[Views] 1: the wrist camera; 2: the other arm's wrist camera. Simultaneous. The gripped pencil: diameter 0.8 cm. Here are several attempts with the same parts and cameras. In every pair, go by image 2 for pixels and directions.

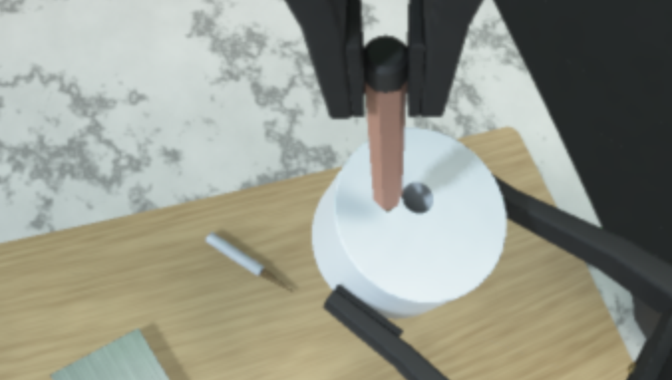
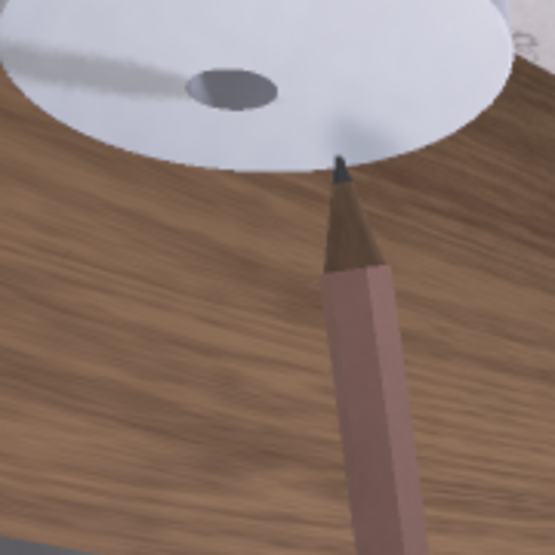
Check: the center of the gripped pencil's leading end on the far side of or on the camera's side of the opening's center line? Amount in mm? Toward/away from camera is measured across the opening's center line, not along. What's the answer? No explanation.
far side, 4.9 mm
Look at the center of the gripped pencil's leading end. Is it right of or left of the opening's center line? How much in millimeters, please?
right, 11.9 mm
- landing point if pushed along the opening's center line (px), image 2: (339, 113)

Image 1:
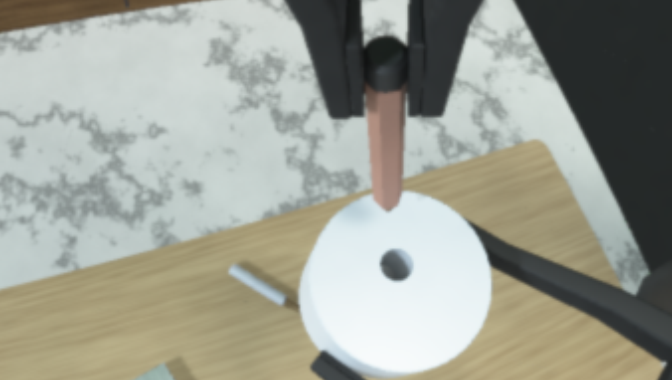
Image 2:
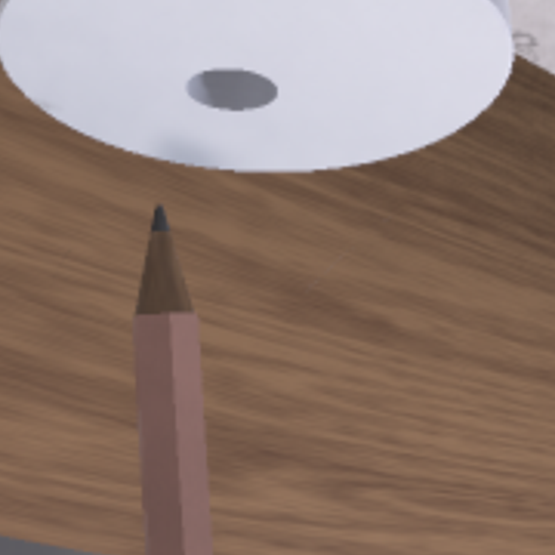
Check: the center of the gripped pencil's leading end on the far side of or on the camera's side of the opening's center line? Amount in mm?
far side, 12.1 mm
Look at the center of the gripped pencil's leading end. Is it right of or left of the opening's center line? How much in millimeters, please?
left, 7.1 mm
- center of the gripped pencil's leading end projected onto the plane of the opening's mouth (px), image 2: (165, 130)

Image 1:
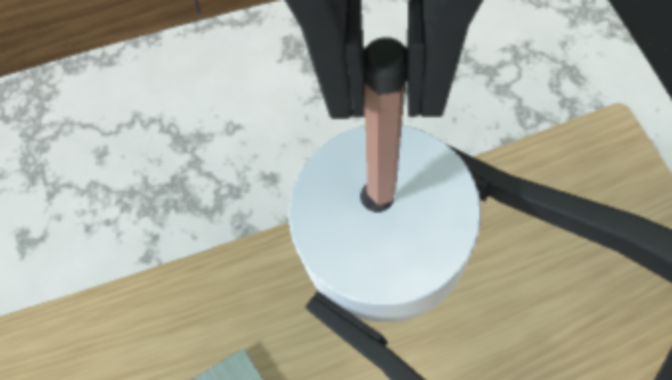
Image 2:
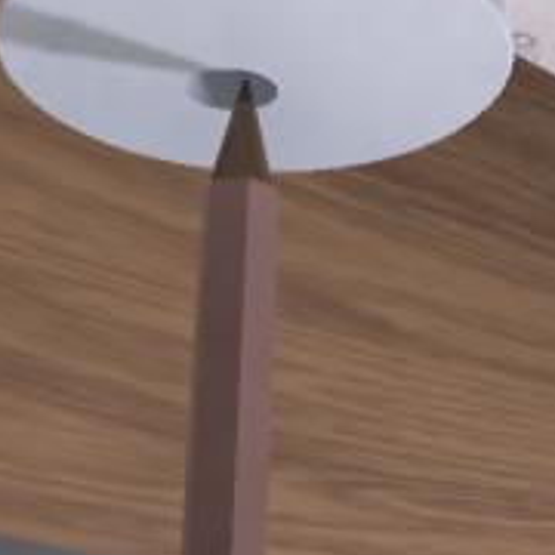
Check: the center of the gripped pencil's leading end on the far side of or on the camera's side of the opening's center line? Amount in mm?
camera's side, 2.6 mm
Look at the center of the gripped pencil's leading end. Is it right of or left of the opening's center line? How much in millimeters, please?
right, 1.5 mm
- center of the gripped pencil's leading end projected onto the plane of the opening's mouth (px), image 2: (246, 80)
